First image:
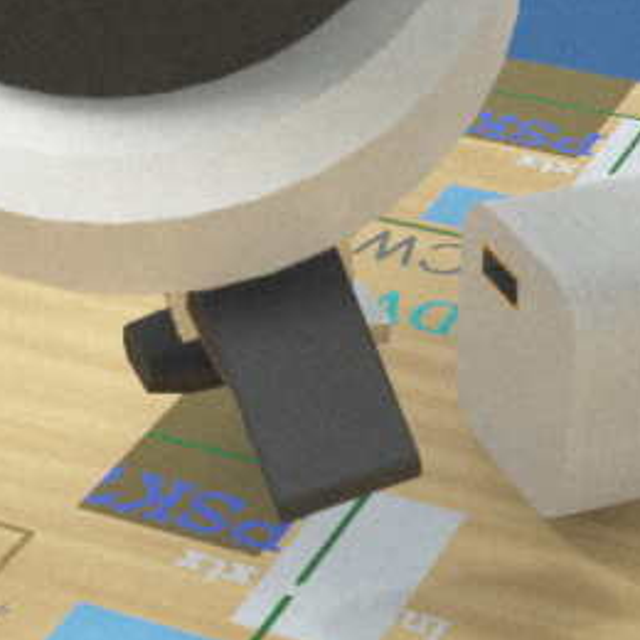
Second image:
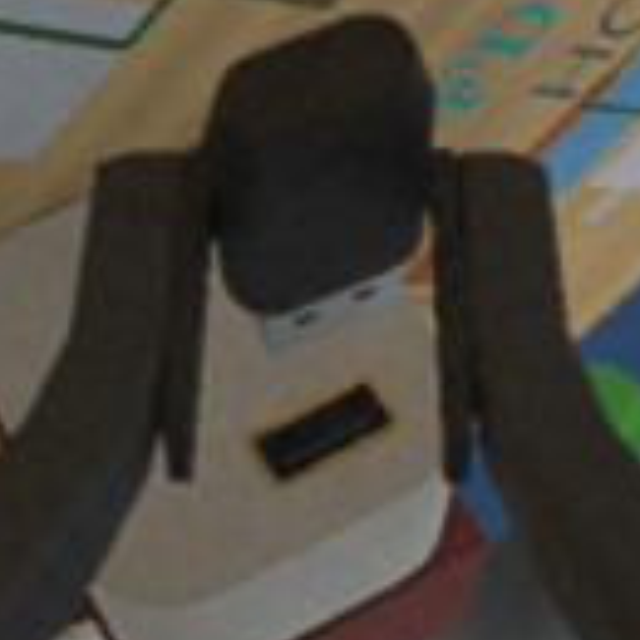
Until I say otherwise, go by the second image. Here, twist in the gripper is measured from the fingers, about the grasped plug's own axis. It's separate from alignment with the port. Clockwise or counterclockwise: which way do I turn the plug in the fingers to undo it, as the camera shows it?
clockwise
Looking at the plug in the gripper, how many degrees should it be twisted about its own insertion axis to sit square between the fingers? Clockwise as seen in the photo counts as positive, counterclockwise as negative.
25°
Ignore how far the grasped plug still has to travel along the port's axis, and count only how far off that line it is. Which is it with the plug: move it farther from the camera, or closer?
Move it closer to the camera, 4 mm.
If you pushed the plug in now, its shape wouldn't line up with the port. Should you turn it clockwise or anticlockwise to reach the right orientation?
Turn it anticlockwise.
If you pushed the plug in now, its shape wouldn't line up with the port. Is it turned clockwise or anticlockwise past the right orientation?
It's turned clockwise past it.
